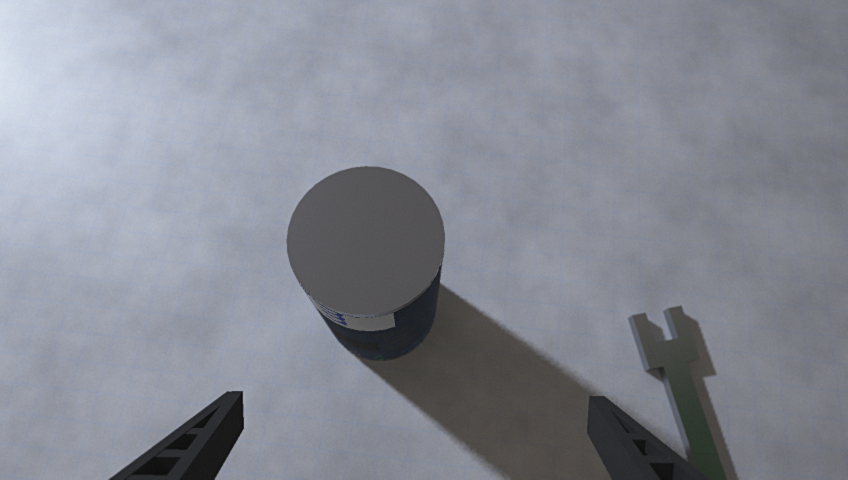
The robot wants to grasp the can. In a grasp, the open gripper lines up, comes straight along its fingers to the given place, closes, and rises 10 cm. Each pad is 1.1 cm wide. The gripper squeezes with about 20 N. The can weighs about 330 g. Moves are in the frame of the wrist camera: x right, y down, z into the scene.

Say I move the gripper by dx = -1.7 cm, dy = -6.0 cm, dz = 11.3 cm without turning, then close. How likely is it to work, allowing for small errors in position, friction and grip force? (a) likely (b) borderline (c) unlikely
a

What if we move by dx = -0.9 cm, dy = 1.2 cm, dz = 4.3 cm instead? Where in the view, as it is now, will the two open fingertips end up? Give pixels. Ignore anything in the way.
(254, 408) and (526, 412)

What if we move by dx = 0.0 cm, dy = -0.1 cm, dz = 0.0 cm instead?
(243, 404) and (588, 409)

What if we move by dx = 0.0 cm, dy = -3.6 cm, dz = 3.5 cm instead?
(275, 268) and (558, 272)

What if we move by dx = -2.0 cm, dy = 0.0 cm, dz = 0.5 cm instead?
(175, 404) and (510, 408)
